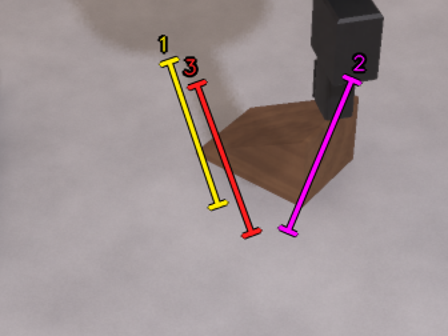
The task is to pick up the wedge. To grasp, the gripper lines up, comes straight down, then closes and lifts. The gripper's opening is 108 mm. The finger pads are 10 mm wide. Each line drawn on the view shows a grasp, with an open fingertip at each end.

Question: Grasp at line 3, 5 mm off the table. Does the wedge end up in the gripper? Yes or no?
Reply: No
